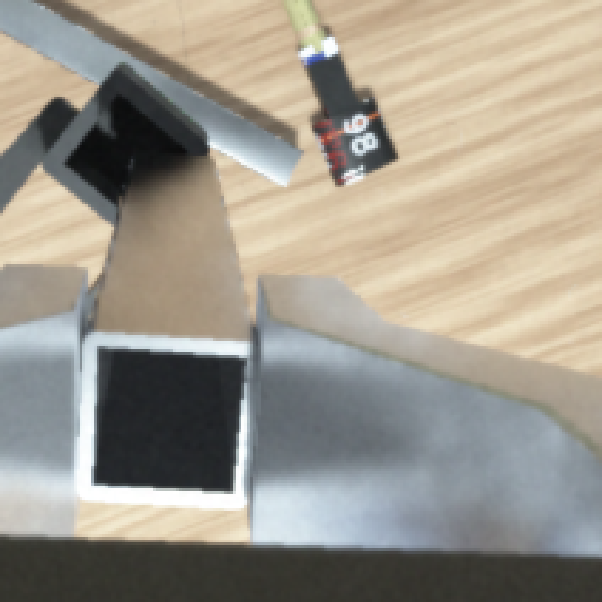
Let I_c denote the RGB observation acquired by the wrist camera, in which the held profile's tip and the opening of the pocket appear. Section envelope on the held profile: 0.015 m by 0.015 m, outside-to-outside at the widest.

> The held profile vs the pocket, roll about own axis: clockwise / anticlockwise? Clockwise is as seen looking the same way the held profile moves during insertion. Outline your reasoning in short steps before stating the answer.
Across its leading end, its midline runs from (130, 193) to (212, 199)
Matched to the pocket, that would run from (139, 169) to (203, 222)
So it's rolled about 36° anticlockwise
Answer: anticlockwise
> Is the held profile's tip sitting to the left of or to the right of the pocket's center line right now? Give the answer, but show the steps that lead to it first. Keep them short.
Leading end at (171, 196), pocket at (125, 157)
Gap along the axis ≈ 1.1 mm
Pushed straight in, it lands at (171, 195)
Its miss has a component of 45.3 px to the right
Scale that way ≈ 5.54 px/mm
Offset = 45.3 / 5.54 = 8.2 mm
Answer: right
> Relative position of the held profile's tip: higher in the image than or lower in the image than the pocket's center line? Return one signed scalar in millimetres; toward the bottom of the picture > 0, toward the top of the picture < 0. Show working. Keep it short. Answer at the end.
Leading end at (171, 196), pocket at (125, 157)
Gap along the axis ≈ 1.1 mm
Pushed straight in, it lands at (171, 195)
Its miss has a component of 38.0 px toward the bottom of the picture
Scale that way ≈ 5.61 px/mm
Offset = 38.0 / 5.61 = 6.8 mm
Answer: 6.8
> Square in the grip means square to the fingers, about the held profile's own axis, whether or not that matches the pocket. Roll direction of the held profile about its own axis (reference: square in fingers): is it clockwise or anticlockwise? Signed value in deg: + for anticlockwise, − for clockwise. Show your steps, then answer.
Across its leading end, its midline runs from (130, 193) to (212, 199)
Square in the fingers, that would run from (129, 194) to (213, 198)
So it's rolled about 2° clockwise
Answer: -2
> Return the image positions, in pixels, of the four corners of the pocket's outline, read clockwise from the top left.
(118, 92), (188, 151), (132, 220), (63, 163)
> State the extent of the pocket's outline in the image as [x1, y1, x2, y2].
[63, 92, 188, 220]
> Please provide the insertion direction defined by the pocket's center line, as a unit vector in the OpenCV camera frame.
[-0.02, -0.33, 0.94]
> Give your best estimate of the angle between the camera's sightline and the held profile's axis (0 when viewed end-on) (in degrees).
8
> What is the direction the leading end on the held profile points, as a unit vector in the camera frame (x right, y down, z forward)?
[-0.02, -0.33, 0.94]
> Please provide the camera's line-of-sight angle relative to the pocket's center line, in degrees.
7
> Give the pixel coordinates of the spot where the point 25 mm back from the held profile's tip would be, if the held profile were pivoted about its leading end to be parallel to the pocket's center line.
(170, 219)
